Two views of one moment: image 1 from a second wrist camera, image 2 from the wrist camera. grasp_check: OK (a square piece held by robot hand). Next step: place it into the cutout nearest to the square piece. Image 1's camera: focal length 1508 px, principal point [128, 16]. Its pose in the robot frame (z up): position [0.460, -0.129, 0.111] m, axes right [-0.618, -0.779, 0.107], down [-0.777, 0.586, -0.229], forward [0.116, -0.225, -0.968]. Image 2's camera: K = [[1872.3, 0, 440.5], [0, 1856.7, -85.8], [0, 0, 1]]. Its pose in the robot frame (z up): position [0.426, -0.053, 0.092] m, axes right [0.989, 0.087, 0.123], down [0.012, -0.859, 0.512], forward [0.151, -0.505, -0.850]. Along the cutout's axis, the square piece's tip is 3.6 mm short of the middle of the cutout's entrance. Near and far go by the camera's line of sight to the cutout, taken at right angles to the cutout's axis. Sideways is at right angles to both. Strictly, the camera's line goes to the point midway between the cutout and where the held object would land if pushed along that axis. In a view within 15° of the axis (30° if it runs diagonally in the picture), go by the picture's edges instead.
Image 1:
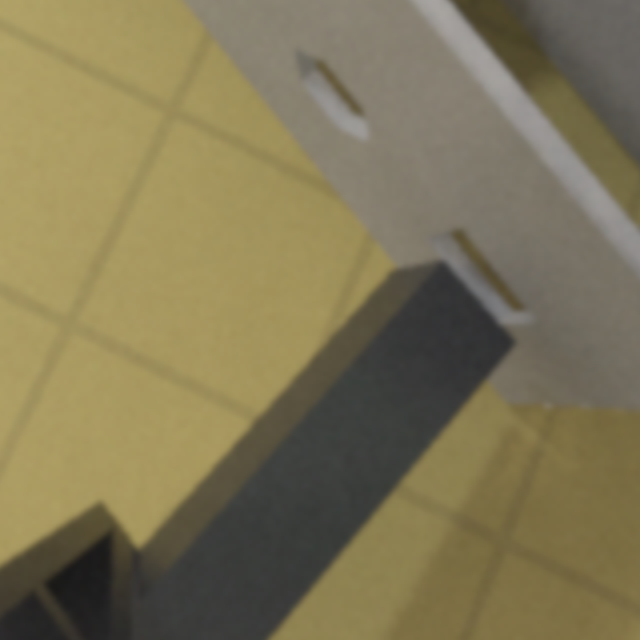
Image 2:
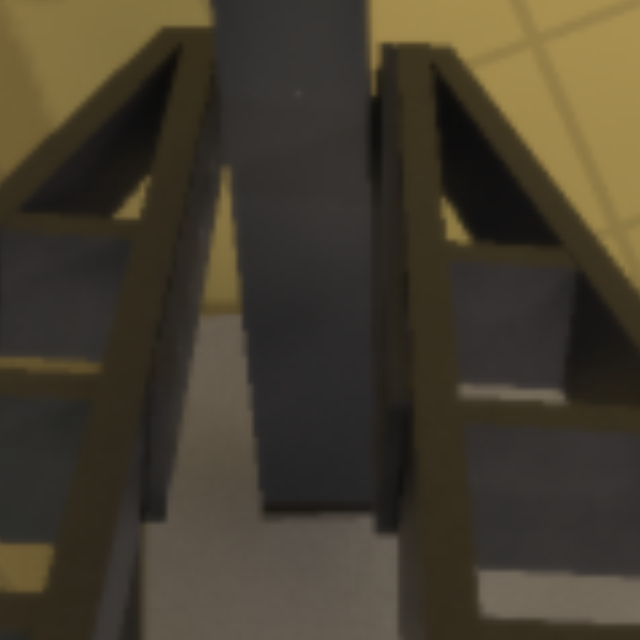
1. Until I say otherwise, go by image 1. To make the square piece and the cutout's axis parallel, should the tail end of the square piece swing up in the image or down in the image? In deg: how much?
up, 7°
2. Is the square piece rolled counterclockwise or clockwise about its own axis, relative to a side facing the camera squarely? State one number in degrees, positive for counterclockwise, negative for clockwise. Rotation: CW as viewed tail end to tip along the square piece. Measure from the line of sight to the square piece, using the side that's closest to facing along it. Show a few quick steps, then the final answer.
Across its tip, its midline runs from [417, 264] to [488, 345]
Square to the camera, that would run from [410, 268] to [495, 342]
So it's rolled about 18° clockwise
Answer: -18
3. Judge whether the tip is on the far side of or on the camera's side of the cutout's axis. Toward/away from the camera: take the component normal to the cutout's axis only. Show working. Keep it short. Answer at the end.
Image 1: tip at [452, 304], cutout at [479, 278]
Image 2: tip at [321, 453], cutout at [318, 473]
Let g be the gap along the axis, d the offset away from image 1's camera, and s the offset downward in image 1
s ≈ 0.2 mm
In image 1 it looks 3.1 mm out along the axis: 0.96 g + 0.29 d = 3.1
In image 2 it looks 1.5 mm out along the axis: 0.68 g + 0.7 d - 0.21 s = 1.5
Solving: g = 3.6 mm, d = -1.3 mm
Answer: camera's side
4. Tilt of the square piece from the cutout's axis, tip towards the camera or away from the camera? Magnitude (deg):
away, 9°
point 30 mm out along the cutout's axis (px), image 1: [201, 517]
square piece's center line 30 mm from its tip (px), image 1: [208, 585]
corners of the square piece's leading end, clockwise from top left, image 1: [391, 269], [444, 258], [518, 342], [461, 348]
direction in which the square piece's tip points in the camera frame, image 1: [0.68, -0.61, 0.39]
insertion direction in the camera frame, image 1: [0.78, -0.59, 0.22]
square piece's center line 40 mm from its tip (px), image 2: [300, 98]
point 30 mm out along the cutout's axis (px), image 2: [341, 176]
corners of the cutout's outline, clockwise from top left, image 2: [256, 431], [371, 427], [383, 517], [261, 522]
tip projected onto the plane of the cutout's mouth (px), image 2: [319, 485]
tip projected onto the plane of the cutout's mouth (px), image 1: [484, 277]
